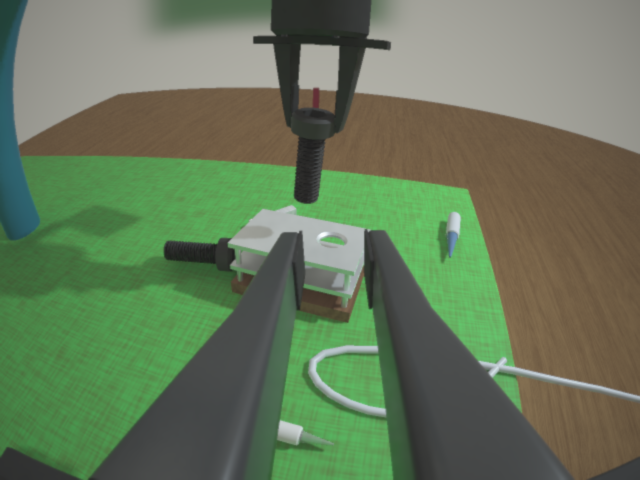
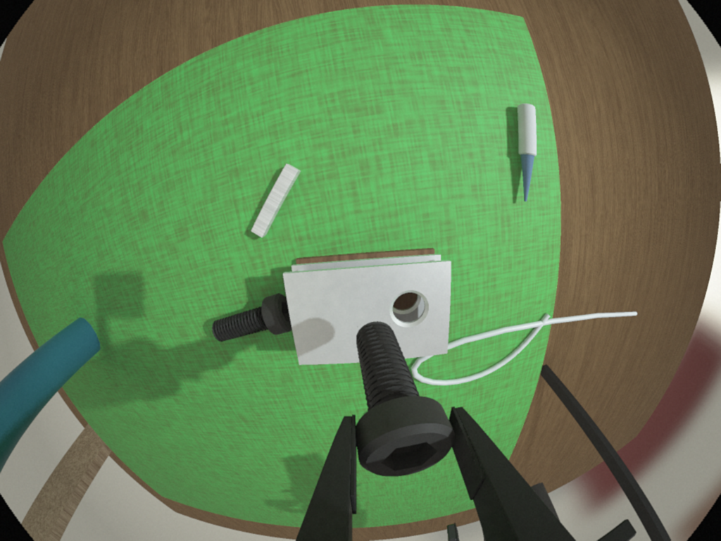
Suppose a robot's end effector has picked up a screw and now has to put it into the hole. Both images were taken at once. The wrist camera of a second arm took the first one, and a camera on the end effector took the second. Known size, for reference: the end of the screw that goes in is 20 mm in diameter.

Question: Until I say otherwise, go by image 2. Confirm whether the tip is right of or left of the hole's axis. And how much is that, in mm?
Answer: left, 23.0 mm
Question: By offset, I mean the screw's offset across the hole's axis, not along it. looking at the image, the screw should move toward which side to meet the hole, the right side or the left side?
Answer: the right side
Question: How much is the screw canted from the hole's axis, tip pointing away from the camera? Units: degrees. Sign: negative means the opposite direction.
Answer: -8
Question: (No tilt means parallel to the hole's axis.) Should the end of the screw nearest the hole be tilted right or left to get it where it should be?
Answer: right
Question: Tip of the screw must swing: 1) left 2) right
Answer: 2
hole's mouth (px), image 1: (332,239)
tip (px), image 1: (305,197)
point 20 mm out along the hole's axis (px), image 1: (333,217)
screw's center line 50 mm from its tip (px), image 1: (312,138)
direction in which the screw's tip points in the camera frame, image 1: [-0.11, 0.77, 0.63]
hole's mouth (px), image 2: (409,309)
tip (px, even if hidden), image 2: (374,337)
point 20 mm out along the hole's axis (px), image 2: (416,322)
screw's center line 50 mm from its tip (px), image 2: (396,413)
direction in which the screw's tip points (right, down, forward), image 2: [-0.11, -0.34, 0.94]
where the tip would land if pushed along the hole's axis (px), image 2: (371,312)
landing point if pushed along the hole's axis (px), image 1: (304,233)
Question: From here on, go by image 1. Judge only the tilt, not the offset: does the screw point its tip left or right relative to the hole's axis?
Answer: left
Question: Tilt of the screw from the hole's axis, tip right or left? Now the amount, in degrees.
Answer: left, 3°
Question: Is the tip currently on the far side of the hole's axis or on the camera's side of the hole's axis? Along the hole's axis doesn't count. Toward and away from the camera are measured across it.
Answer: far side
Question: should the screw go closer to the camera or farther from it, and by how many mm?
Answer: closer to the camera, 6.8 mm
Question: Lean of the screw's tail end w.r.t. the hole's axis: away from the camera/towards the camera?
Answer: towards
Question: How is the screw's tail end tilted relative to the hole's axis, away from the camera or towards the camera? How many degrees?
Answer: towards, 8°
